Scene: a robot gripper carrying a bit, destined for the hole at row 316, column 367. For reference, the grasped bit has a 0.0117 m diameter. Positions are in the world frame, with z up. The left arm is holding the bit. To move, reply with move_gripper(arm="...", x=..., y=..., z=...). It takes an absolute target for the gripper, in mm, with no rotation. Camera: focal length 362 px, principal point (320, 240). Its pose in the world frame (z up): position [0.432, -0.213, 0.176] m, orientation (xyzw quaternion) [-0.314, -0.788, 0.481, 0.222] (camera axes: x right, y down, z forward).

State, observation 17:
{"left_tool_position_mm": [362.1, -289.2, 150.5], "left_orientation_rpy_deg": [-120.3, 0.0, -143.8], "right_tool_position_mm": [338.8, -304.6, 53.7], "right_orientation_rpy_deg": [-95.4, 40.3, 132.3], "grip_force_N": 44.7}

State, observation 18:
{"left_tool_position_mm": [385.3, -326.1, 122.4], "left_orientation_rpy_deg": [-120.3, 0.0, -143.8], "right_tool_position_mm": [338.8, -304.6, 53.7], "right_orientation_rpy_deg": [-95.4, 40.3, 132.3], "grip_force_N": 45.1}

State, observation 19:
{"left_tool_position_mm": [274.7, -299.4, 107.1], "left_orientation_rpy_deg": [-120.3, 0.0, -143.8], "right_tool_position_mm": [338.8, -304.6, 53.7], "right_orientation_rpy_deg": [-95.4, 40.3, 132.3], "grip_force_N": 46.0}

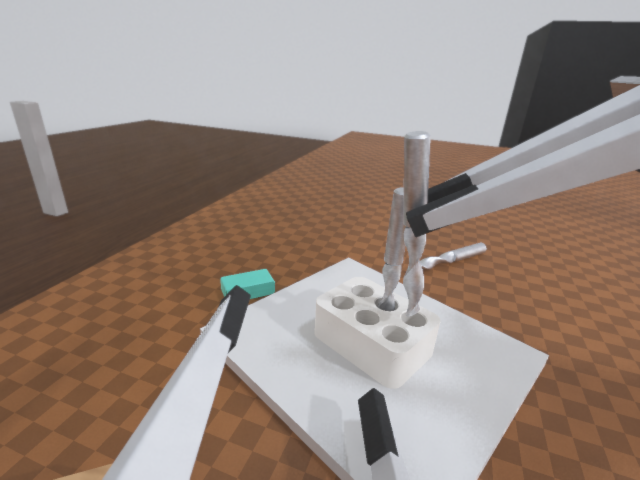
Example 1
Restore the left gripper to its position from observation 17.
move_gripper(arm="left", x=362.1, y=-289.2, z=150.5)

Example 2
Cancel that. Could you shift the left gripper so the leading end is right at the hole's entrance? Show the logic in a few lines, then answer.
Now at [274.7, -299.4, 107.1]
Move by [12.2, -22.9, -10.7]
x: 274.7 + 12.2 = 286.9
y: -299.4 - 22.9 = -322.3
z: 107.1 - 10.7 = 96.4
Answer: move_gripper(arm="left", x=286.9, y=-322.3, z=96.4)

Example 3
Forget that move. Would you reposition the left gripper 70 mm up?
move_gripper(arm="left", x=274.7, y=-299.4, z=177.1)
